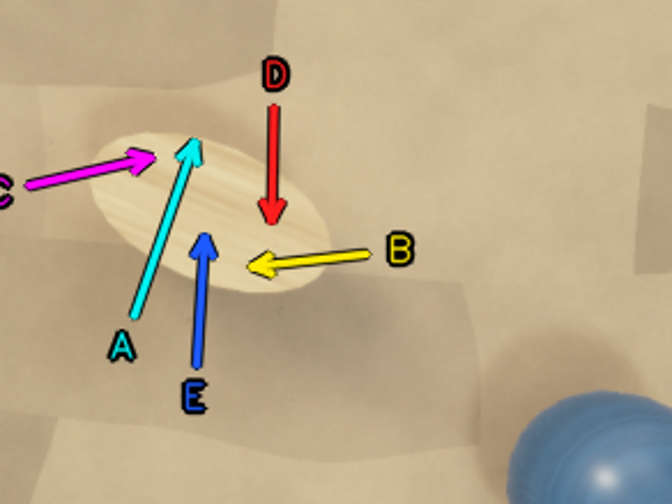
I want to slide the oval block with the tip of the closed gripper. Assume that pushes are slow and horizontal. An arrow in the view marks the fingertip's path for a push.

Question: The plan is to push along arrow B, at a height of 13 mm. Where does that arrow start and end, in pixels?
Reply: From [366, 254] to [252, 266]

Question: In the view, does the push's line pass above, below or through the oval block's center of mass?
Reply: Below it

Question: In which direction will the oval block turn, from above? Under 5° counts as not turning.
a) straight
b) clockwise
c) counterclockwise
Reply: b
